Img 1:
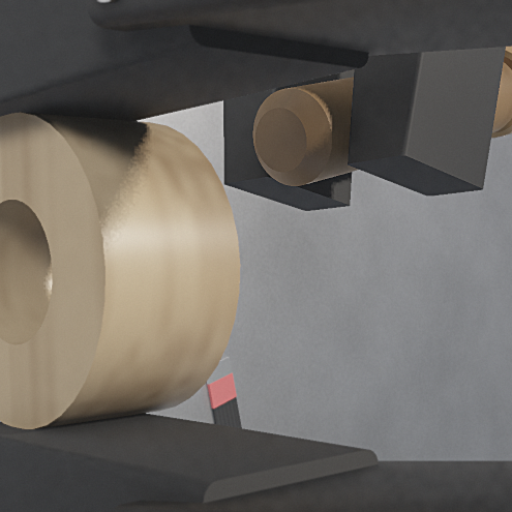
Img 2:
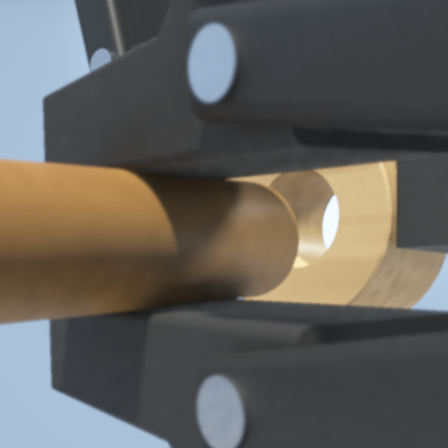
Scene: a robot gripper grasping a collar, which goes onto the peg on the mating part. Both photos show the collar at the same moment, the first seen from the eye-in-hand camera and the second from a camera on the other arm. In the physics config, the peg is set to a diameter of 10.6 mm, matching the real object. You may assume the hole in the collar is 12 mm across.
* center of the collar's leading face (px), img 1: [141, 267]
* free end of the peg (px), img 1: [280, 140]
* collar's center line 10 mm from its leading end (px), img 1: [49, 271]
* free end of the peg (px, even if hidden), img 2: [256, 239]
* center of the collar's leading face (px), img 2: [296, 217]
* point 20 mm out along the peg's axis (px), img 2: [342, 238]
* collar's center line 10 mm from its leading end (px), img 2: [344, 223]
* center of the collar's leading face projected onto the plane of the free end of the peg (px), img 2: [179, 213]
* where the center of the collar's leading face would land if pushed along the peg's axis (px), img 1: [314, 214]
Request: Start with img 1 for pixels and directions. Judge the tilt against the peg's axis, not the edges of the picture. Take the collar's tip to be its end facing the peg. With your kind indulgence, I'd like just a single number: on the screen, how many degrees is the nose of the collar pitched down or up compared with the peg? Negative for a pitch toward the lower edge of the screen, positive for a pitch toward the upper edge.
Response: -12°
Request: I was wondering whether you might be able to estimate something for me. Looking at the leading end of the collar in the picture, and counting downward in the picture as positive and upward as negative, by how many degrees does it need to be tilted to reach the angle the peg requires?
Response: -12°
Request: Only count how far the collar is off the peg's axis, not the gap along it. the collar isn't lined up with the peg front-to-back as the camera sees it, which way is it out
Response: forward, toward the camera
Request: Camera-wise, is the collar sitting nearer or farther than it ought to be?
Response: nearer
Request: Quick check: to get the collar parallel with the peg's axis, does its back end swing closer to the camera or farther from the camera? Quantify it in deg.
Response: closer, 3°
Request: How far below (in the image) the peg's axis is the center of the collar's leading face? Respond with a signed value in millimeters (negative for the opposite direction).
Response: +8.6
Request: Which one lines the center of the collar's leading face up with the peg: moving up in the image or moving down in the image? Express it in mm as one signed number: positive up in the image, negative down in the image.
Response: +8.6
